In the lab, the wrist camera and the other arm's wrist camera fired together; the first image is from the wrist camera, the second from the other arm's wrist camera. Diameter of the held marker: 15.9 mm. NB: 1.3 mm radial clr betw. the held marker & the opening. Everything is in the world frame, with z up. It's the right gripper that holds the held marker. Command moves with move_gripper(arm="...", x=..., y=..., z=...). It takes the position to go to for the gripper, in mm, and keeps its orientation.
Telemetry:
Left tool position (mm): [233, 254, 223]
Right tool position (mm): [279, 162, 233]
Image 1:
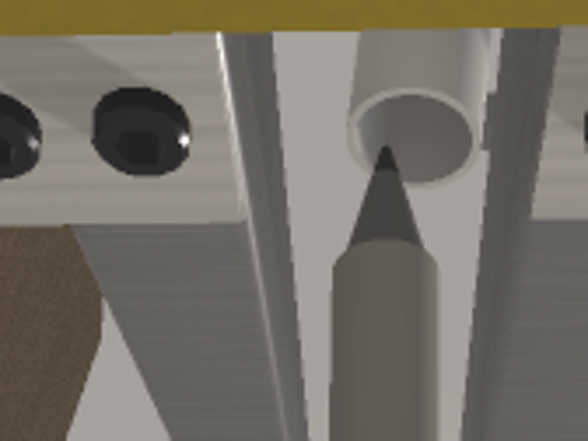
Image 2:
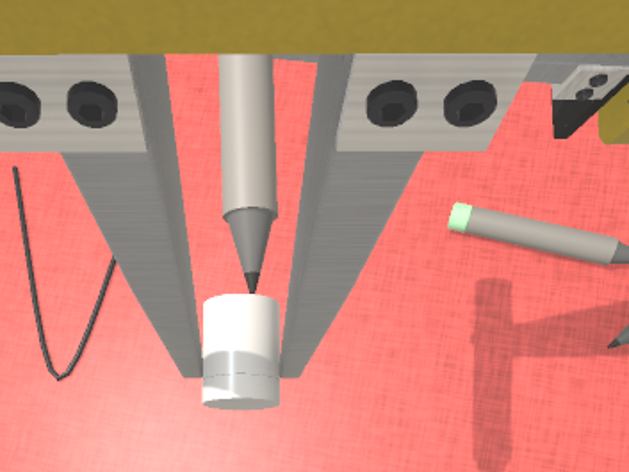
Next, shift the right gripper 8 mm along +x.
move_gripper(arm="right", x=287, y=162, z=233)
